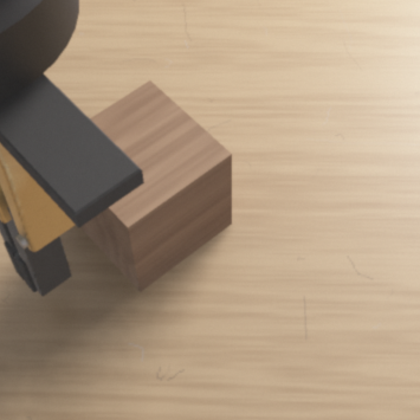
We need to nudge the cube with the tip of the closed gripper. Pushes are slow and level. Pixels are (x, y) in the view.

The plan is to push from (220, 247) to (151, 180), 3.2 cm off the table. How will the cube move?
It slides along with almost no turn.
